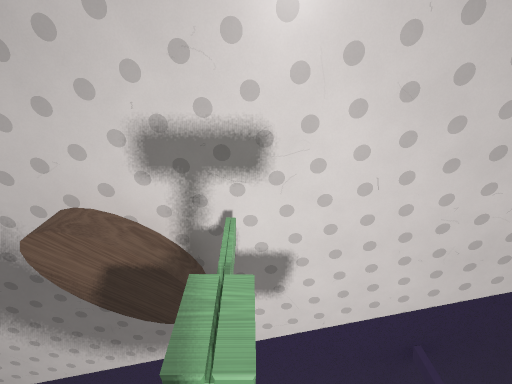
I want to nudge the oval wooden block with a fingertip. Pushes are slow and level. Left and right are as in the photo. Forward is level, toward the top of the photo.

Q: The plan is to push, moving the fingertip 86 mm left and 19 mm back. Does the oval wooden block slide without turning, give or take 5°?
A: No
